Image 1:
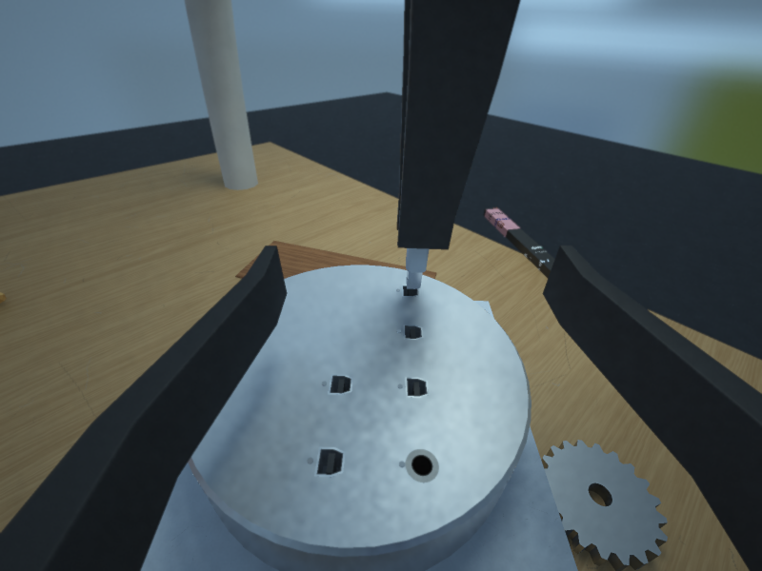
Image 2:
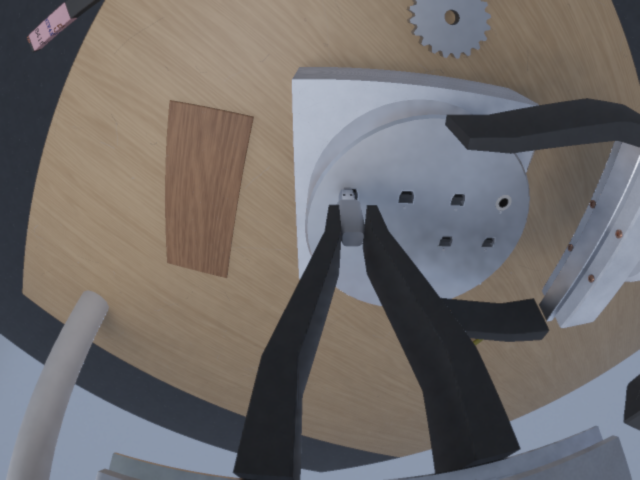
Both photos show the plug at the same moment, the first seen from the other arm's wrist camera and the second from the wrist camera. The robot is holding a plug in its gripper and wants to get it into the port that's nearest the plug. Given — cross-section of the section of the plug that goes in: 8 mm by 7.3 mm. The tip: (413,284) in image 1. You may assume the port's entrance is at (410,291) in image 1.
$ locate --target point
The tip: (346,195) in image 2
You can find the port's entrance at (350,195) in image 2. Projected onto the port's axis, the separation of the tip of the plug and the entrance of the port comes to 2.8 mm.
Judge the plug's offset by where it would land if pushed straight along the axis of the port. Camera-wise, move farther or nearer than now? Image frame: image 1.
Nearer
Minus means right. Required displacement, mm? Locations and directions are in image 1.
1 mm
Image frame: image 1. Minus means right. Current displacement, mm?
-1 mm
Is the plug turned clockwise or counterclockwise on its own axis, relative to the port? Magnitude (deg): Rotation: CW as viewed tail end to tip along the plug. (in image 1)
0°
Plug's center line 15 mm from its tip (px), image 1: (416,261)
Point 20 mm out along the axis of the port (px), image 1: (413,259)
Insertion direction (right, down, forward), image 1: [-0.03, 0.79, 0.61]
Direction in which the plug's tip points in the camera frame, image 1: [-0.04, 0.78, 0.63]
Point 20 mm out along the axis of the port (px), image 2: (352,216)
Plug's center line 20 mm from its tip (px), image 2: (349,217)
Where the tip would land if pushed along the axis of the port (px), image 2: (346,192)
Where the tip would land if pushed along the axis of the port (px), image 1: (412,288)
